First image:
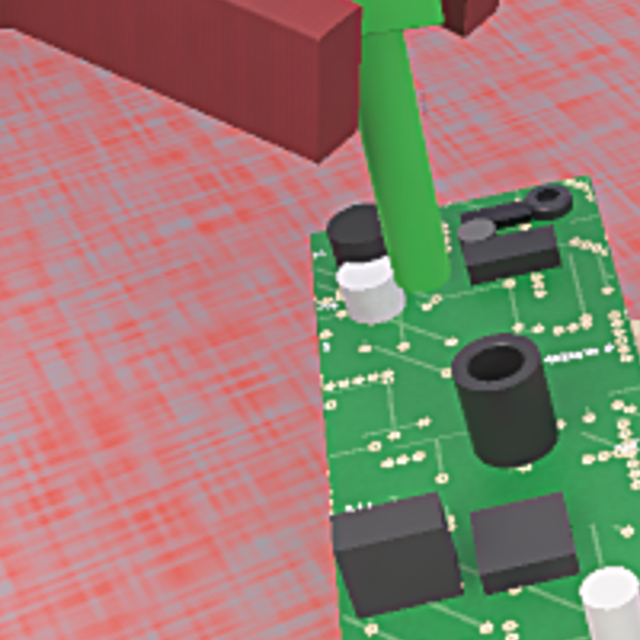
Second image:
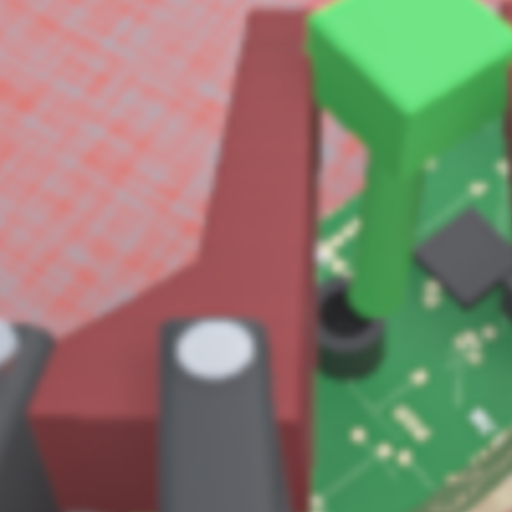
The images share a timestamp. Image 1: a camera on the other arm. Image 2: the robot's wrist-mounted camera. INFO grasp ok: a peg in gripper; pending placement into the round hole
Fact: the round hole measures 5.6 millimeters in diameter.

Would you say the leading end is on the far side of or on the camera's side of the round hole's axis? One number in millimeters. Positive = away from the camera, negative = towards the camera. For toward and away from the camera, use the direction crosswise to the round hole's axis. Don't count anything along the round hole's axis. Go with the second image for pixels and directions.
-3.1

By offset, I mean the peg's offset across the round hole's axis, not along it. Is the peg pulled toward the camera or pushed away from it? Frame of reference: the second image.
pulled

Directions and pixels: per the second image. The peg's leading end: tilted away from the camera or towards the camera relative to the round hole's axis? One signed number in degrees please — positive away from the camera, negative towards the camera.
-8.1

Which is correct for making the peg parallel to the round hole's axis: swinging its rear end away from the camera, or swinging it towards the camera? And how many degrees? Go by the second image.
towards, 8.1 degrees

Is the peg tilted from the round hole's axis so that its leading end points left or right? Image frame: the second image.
left

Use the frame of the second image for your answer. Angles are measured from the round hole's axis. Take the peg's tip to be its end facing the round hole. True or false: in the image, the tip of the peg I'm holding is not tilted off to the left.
False
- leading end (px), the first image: (421, 272)
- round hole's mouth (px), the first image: (495, 361)
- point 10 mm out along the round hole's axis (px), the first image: (474, 279)
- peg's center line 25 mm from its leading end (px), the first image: (374, 54)
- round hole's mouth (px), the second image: (345, 312)
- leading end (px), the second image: (376, 294)
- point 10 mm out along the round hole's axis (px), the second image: (342, 276)
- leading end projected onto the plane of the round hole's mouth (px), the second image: (377, 339)
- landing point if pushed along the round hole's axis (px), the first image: (451, 375)

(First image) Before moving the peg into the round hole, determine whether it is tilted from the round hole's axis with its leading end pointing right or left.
left

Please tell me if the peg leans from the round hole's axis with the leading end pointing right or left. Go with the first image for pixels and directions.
left

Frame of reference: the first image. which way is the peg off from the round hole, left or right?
left

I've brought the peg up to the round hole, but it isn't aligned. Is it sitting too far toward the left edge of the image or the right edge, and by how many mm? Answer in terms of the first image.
The left edge, 4.5 mm
